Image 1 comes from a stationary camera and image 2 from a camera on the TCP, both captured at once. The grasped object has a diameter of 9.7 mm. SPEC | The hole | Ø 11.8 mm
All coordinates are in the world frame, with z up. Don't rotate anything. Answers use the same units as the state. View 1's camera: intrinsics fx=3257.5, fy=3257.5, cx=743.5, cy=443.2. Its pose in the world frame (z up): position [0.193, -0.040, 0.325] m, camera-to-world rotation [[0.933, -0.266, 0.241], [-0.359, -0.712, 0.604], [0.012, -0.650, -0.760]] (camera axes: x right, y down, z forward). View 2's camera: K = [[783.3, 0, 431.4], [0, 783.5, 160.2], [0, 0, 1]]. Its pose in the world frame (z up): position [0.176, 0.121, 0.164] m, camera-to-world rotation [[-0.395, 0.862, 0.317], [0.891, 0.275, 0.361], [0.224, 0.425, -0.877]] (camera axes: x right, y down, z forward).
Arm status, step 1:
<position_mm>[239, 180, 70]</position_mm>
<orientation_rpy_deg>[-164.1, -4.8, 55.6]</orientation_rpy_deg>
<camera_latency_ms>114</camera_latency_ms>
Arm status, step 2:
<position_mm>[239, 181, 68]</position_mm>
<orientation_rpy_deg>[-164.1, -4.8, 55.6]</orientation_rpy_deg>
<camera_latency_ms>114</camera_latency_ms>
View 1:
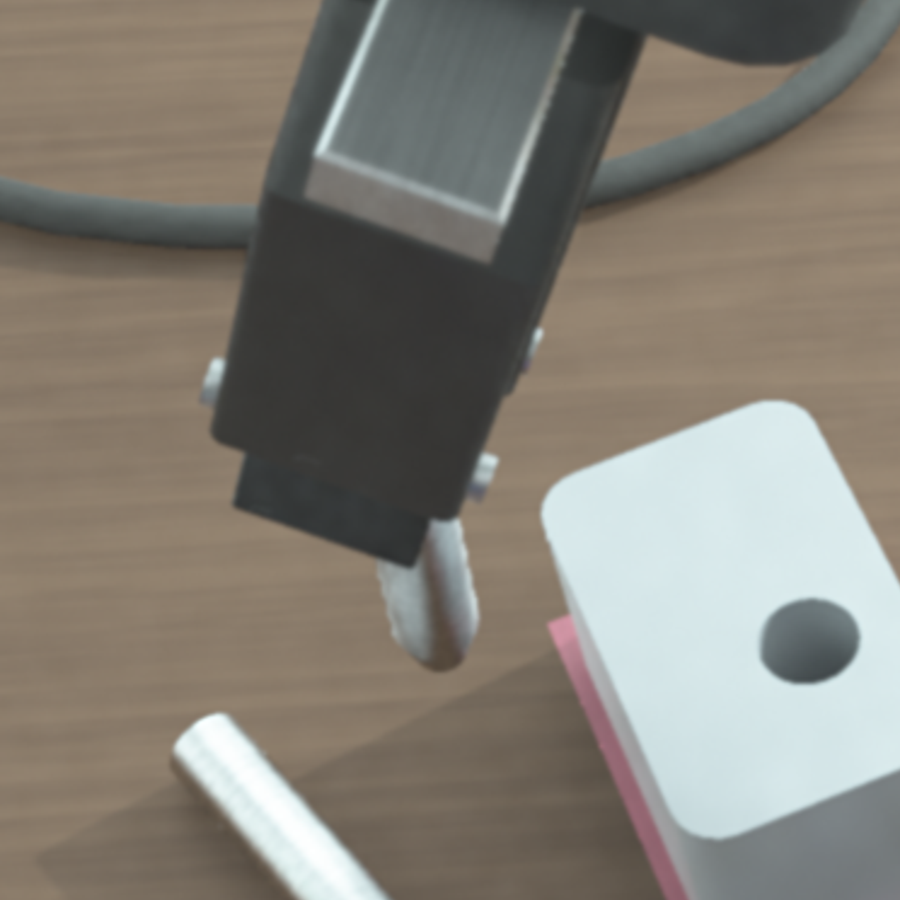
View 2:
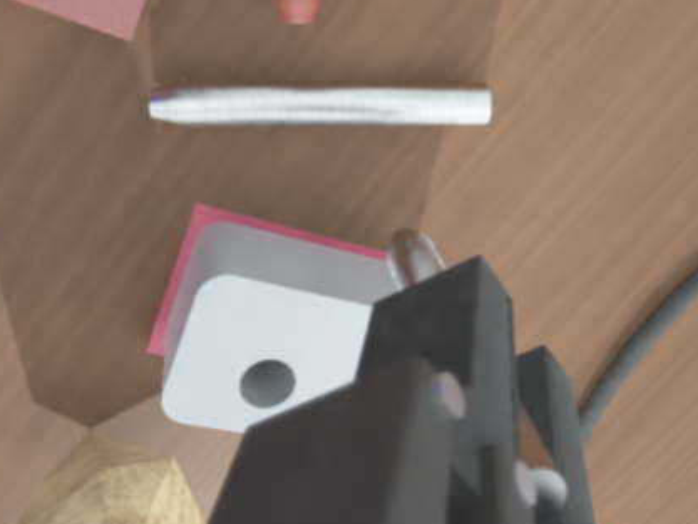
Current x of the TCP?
239 mm
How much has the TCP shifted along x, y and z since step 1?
[0, 1, -2]
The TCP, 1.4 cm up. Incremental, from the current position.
[0, 0, 14]
